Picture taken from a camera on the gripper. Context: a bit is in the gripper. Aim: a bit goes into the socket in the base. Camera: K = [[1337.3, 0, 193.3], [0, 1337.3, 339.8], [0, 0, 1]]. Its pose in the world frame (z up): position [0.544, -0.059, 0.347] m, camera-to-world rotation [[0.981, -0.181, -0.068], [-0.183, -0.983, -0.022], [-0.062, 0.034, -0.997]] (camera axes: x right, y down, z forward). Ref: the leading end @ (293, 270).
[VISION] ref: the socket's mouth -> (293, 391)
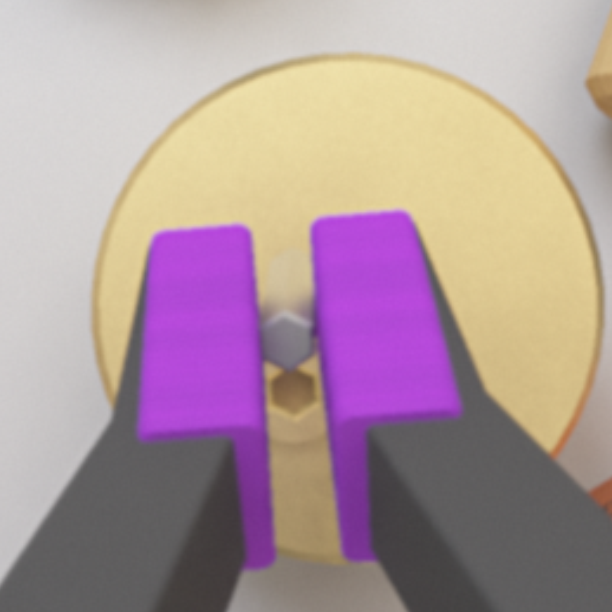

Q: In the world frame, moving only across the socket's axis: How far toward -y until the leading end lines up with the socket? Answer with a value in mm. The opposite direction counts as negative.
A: +13.7

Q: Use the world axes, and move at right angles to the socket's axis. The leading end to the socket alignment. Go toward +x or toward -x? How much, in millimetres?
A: 2.4 mm -x

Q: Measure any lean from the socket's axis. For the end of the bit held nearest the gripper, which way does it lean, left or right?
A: left

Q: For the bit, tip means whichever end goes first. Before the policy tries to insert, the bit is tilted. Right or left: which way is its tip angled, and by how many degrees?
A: Right, 1.7 degrees

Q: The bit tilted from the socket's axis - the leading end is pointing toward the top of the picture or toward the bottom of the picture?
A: up

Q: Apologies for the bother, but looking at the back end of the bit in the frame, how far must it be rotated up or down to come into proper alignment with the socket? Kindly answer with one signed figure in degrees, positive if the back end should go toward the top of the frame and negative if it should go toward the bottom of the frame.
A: +11.6°

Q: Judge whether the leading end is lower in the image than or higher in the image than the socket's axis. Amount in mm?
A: 13.9 mm higher

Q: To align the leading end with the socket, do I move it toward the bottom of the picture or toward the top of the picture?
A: down

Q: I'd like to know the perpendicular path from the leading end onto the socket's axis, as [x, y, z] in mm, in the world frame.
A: [-2.4, -13.7, 0.0]

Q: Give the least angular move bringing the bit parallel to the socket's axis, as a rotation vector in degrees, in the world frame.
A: [-11, 4, 0]

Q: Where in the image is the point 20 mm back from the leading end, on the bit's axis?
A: (289, 310)

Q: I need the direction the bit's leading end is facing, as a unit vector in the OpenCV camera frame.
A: [0.09, -0.24, 0.97]

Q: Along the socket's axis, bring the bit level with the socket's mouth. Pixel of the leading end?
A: (292, 272)

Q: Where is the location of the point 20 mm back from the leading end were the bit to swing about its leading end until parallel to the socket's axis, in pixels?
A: (296, 266)

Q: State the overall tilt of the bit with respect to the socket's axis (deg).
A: 11.8
